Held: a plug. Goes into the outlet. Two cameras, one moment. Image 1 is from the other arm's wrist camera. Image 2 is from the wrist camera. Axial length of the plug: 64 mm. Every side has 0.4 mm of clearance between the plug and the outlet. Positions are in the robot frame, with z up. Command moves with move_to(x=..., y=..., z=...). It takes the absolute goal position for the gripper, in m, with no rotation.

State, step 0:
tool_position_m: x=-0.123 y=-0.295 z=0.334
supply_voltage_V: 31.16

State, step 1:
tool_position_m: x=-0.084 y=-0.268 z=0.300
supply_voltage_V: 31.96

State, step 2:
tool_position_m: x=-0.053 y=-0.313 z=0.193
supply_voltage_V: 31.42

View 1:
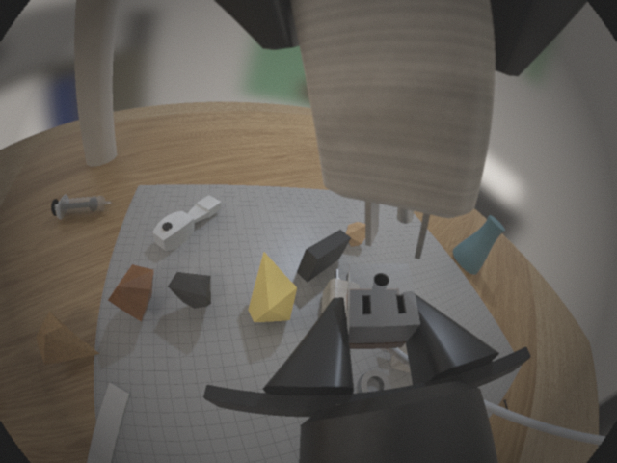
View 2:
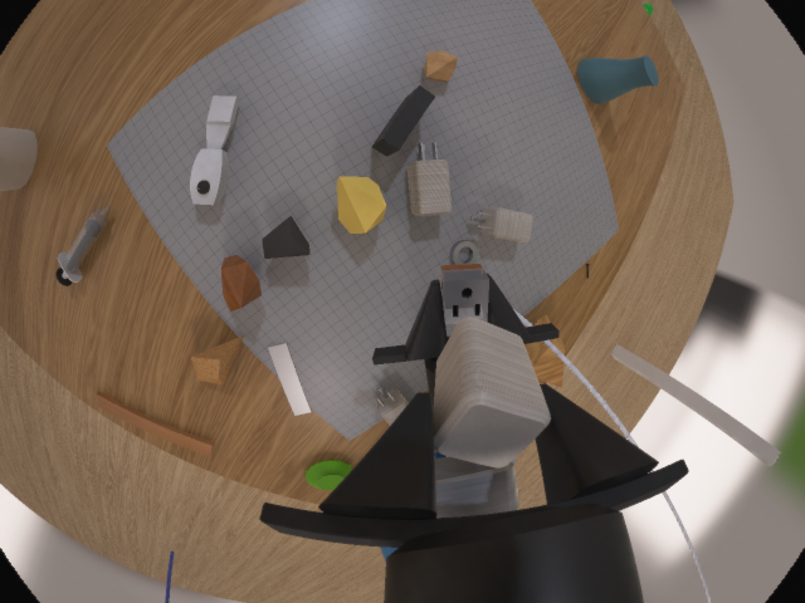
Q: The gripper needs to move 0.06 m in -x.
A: move_to(x=-0.113, y=-0.313, z=0.193)

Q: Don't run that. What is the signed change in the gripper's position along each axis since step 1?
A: x=0.031 y=-0.045 z=-0.107
